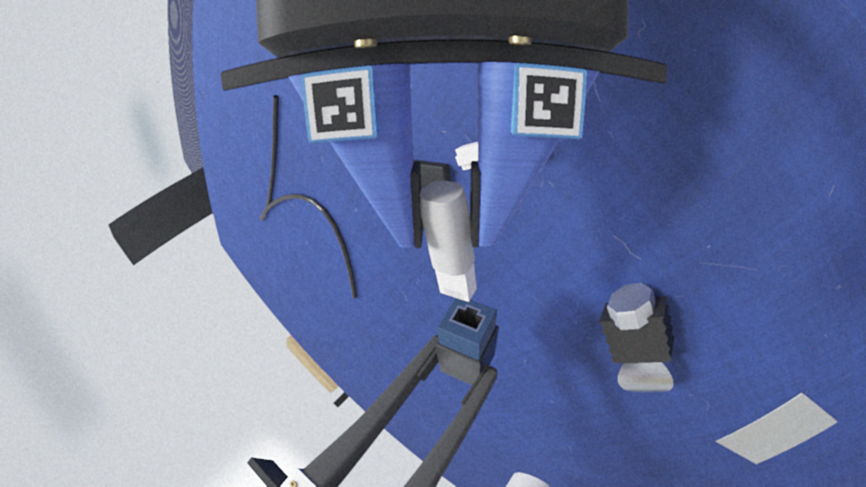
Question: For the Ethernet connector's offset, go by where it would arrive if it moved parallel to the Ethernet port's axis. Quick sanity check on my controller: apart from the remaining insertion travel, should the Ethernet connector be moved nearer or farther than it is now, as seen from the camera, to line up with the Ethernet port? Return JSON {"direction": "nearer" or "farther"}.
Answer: {"direction": "farther"}
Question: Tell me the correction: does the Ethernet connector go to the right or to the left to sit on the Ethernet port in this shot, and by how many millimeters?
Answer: To the right, 3 millimeters
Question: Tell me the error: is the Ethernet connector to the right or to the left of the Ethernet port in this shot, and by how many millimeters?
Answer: To the left, 3 millimeters
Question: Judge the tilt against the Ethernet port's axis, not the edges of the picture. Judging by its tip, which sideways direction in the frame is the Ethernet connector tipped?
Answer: Right
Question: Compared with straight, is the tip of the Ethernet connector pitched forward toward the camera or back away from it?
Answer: The tip is pitched forward toward the camera.
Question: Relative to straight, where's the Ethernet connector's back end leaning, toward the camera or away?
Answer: It's leaning away from the camera.
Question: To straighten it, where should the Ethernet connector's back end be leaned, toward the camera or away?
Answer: It should be leaned toward the camera.
